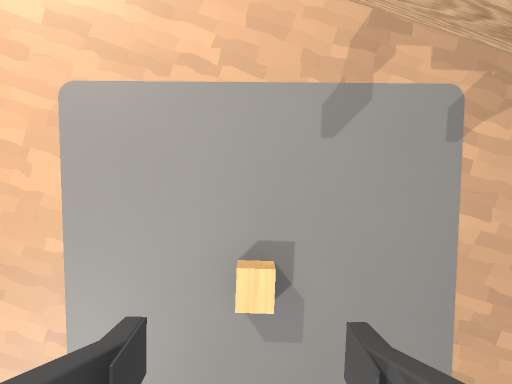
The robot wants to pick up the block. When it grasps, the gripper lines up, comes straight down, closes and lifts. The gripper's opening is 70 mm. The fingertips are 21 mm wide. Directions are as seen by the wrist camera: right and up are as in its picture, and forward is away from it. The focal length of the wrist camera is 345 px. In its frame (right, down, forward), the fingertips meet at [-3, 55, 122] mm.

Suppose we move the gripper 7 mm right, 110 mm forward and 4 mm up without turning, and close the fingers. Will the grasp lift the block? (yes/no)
yes

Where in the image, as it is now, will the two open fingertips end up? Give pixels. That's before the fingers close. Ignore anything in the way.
[208, 267] and [312, 269]

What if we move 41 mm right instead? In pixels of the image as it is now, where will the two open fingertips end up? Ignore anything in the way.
[263, 345] and [460, 349]

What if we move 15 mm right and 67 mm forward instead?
[212, 290] and [340, 293]
